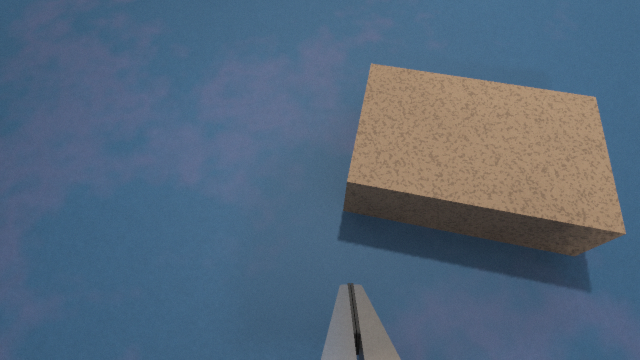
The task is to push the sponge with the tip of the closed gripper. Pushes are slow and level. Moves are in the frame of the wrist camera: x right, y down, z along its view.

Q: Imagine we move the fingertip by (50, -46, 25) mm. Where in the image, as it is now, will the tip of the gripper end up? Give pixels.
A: (465, 162)

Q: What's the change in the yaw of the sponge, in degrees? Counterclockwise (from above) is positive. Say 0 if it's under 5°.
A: 0

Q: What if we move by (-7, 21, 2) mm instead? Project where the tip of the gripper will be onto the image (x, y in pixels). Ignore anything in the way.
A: (328, 352)

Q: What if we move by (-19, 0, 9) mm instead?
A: (296, 285)

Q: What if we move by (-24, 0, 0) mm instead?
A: (280, 292)
